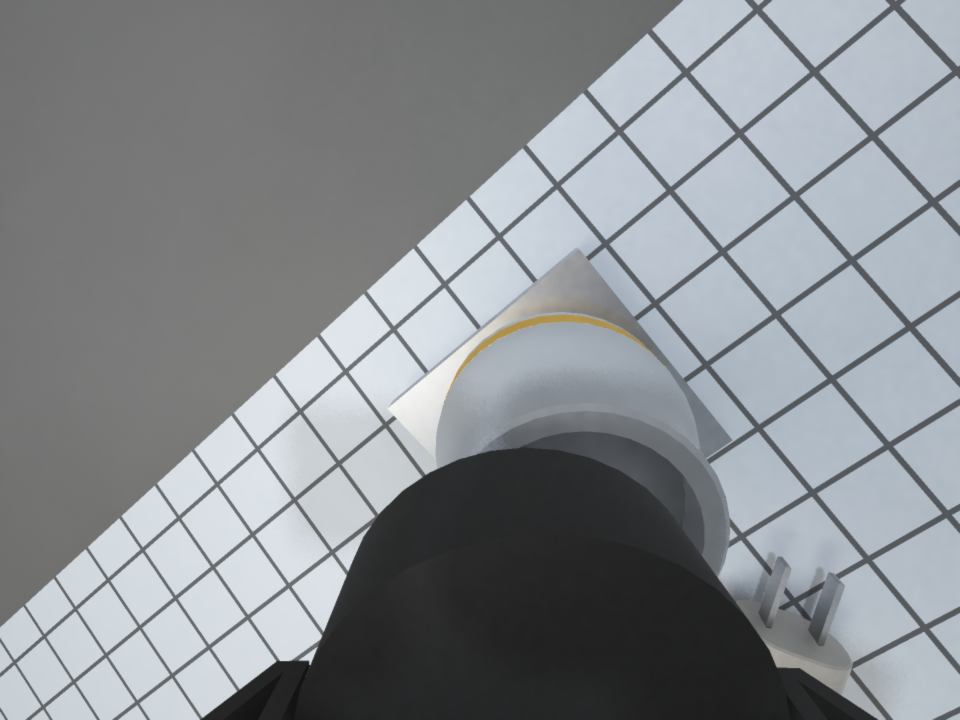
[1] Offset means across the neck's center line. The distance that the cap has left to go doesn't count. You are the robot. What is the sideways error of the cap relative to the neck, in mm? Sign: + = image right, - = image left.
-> -11 mm

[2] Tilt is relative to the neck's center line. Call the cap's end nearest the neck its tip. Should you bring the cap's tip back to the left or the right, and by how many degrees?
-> The right, 4.3°

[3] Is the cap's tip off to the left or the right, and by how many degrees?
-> The left, 4.3°

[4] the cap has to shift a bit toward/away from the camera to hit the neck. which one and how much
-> toward, 3 mm

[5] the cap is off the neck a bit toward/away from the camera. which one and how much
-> away, 3 mm

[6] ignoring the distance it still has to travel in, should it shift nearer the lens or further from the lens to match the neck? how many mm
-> nearer the lens, 3 mm

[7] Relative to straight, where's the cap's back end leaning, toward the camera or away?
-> It's leaning toward the camera.

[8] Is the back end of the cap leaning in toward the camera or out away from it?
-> toward

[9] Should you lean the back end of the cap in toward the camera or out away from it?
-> away
